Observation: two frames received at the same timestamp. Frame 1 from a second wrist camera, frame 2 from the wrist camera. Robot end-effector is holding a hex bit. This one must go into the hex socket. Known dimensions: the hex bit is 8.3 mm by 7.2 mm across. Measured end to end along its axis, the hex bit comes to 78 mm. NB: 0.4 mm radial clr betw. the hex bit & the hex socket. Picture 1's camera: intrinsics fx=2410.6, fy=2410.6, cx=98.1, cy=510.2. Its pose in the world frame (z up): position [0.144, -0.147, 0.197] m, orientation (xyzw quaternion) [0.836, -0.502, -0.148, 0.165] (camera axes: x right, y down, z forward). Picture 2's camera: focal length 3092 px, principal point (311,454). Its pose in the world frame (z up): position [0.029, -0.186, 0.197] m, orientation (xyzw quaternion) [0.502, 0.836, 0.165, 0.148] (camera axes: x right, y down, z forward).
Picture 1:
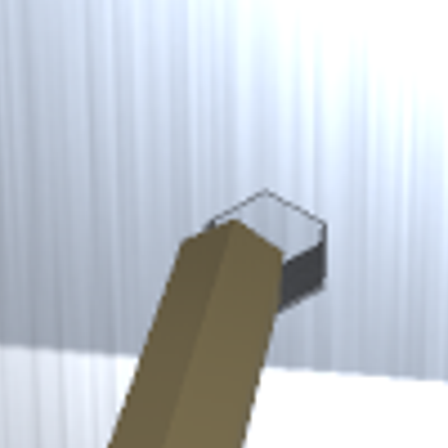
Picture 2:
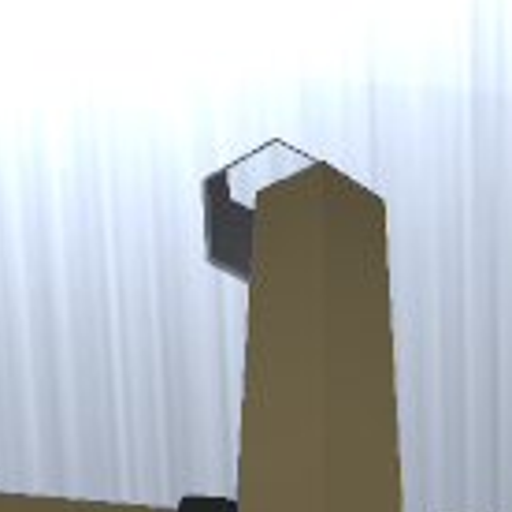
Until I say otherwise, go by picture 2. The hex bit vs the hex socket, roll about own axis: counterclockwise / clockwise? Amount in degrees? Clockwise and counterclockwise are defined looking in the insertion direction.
clockwise, 5 deg
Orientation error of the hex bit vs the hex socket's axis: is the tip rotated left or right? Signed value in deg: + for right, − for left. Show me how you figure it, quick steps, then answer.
Tip at (317,228)
30 mm back along its center line: (316,433)
If it were straight, that would be at (267,456)
The difference has a component of 42.7 px right
At about 21.12 px/mm, that's 42.7 / 21.12 = 2.0 mm
Its tail end leans asin(2.0 / 30) = 4° that way, so its tip points left
Answer: -4
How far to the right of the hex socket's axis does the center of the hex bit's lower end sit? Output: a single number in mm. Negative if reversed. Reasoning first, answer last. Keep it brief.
Tip at (317,228), hex socket at (279,220)
Gap along the axis ≈ 2.1 mm
Pushed straight in, it lands at (320,215)
Its miss has a component of 39.1 px right
Scale that way ≈ 17.6 px/mm
Offset = 39.1 / 17.6 = 2.2 mm
Answer: 2.2
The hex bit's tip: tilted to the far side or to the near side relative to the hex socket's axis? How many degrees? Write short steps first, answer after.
If it were straight, the hex bit would be seen about 22° from end-on
It's seen about 19° from end-on
Its tail end leans 22 - 19 = 3° to the near side, so its tip points to the far side
Answer: far side, 3 deg
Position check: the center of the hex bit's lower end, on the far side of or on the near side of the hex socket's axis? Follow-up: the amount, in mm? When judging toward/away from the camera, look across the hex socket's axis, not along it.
near side, 0.9 mm
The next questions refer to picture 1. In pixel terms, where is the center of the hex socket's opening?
(265,256)
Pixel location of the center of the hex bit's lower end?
(231,270)
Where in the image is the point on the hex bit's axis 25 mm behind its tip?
(186,420)
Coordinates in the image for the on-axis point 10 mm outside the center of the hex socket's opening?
(262,305)
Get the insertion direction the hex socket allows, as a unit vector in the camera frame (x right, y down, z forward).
[0.08, -0.42, 0.90]
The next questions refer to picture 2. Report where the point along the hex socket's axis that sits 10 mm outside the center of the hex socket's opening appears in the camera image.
(262,287)
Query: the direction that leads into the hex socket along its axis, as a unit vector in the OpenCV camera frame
[0.08, -0.42, 0.90]
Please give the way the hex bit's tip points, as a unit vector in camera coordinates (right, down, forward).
[0.00, -0.39, 0.92]
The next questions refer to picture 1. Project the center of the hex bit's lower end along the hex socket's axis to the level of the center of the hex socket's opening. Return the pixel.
(232,261)
